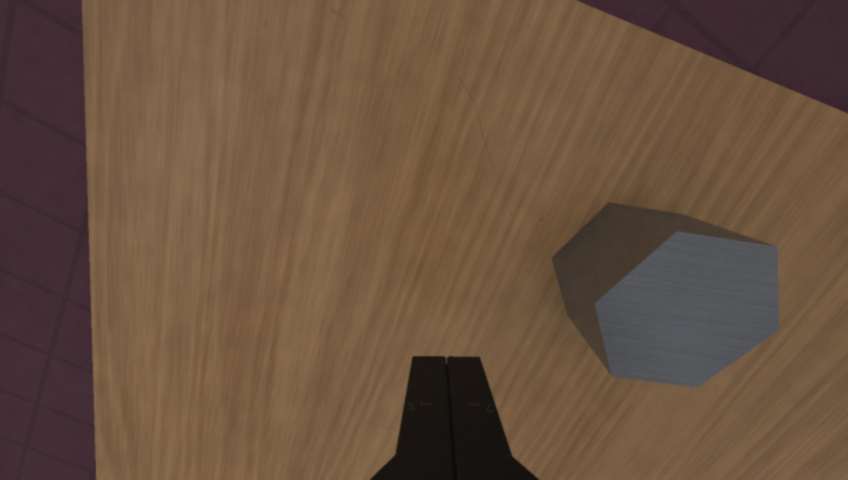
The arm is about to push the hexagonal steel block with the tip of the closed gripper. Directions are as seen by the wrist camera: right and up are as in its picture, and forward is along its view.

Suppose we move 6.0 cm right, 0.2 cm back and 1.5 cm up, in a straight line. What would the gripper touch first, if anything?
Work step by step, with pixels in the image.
Path of the gripper's tip: [445, 375] to [661, 325]
Height above the table: 2.4 cm to 2.0 cm
After 3.2 cm, a finger hits the hexagonal steel block at [607, 347].
Answer: The hexagonal steel block

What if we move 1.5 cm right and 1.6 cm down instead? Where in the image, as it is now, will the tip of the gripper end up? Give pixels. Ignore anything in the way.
[499, 432]

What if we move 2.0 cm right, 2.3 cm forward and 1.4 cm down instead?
[496, 386]
